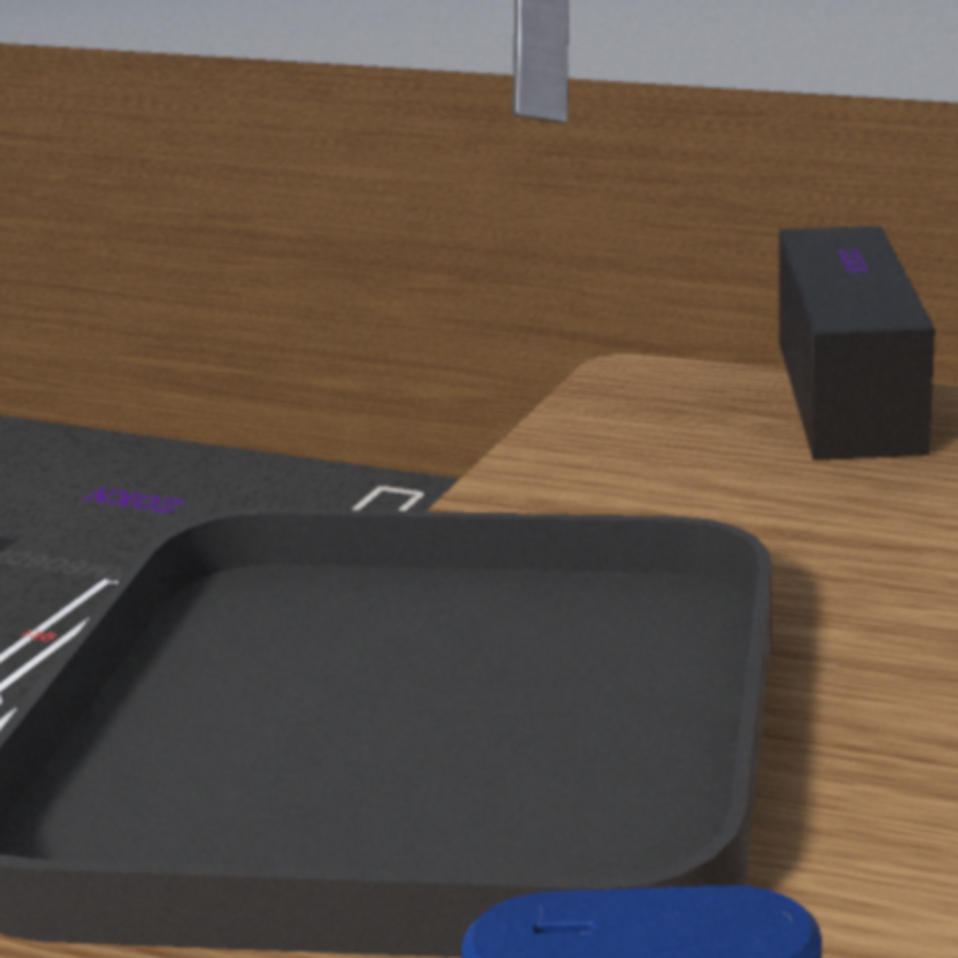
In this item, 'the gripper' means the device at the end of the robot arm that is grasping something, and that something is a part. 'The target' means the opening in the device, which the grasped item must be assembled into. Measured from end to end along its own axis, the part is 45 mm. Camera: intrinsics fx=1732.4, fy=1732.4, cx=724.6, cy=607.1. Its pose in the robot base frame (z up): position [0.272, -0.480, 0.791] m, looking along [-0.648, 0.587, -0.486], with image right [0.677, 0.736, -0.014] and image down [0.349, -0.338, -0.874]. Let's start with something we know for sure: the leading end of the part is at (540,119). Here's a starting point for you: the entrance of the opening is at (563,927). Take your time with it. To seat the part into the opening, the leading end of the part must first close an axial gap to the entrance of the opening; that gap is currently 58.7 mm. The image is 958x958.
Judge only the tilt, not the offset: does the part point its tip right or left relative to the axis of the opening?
Left

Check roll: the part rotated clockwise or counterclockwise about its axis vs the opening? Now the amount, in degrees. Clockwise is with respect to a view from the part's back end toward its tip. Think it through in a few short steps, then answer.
Across its tip, its midline runs from (514,115) to (565,123)
Matched to the opening, that would run from (512,118) to (567,120)
So it's rolled about 28° counterclockwise
Final answer: Counterclockwise, 28°

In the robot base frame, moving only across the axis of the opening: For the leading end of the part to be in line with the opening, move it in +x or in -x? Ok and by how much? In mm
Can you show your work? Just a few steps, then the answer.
Move right ≈ -0.4 mm, along [0.60, 0.80, -0.03]
Move away from the camera ≈ -3.4 mm, along [-0.78, 0.58, -0.24]
x: -0.4 × 0.6 + -3.4 × -0.78 = 2.4 mm
Final answer: +x, 2.4 mm

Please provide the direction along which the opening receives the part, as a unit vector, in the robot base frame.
[0.17, -0.16, -0.97]

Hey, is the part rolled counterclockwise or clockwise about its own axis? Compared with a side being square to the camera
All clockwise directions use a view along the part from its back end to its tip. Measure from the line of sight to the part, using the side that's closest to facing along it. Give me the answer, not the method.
Counterclockwise

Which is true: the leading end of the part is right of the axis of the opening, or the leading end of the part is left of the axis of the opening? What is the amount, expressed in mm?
Right, 0.4 mm

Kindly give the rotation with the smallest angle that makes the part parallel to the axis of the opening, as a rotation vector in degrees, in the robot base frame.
[10, 9, 0]

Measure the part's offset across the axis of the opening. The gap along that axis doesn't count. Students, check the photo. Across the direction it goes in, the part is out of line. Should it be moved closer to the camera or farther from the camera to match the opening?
Closer

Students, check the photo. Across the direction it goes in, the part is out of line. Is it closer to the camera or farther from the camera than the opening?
Farther

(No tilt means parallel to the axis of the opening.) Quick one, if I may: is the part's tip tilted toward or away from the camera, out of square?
Toward

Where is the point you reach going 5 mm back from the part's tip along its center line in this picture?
(541,45)

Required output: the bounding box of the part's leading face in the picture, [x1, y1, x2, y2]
[511, 113, 568, 124]

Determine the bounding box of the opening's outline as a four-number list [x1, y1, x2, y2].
[534, 922, 592, 932]

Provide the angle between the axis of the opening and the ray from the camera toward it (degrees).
64°

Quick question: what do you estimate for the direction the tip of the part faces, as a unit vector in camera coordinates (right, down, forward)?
[-0.02, 1.00, 0.04]

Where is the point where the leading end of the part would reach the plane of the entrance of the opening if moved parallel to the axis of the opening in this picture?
(568,907)

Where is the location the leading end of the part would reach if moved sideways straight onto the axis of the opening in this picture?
(534,118)
